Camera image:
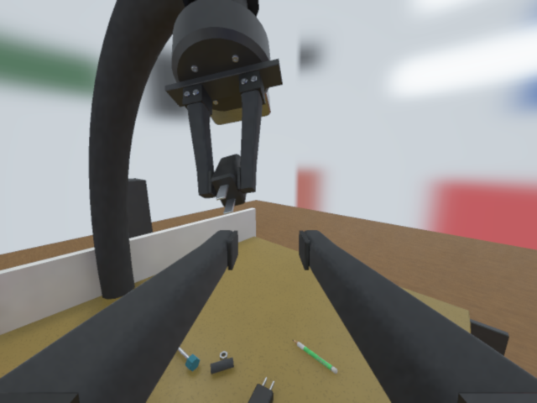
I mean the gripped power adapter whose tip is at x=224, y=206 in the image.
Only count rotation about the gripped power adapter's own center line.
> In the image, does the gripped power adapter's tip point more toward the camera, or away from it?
Toward
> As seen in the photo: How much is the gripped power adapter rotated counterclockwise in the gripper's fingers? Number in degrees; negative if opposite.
5
